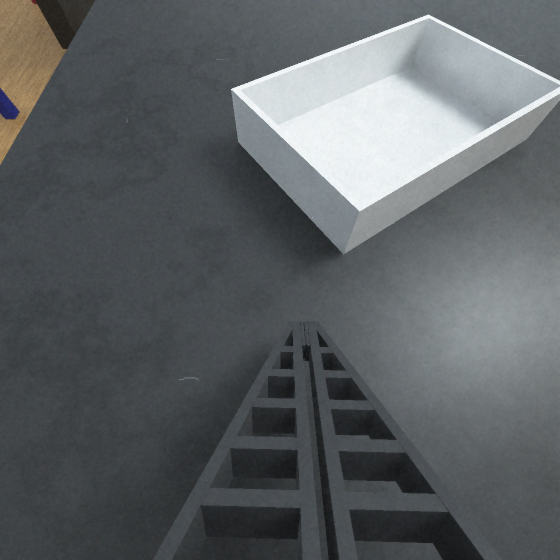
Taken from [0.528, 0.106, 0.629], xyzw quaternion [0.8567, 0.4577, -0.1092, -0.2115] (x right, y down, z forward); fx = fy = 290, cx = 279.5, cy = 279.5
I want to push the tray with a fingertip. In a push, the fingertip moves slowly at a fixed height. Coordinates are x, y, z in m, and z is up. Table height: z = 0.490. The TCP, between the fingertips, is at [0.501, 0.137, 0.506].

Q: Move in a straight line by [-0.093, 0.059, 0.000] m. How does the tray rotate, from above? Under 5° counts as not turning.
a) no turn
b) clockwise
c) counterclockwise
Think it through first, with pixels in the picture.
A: The push goes from [303, 328] to [291, 156].
In the picture, it goes mostly up.
The center of mass is at [389, 125]. Projected to the push's height, it's at [391, 119].
The push's line passes left of the center of mass.
Pushing up, left of the center of mass, turns it clockwise.
Answer: b

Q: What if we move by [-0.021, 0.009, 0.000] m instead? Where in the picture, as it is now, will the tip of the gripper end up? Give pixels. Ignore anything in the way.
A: [292, 283]

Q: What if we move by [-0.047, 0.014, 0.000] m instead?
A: [271, 241]

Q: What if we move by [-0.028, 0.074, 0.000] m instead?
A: [382, 214]

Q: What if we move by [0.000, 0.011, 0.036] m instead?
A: [336, 278]

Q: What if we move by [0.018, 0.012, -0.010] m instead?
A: [346, 353]
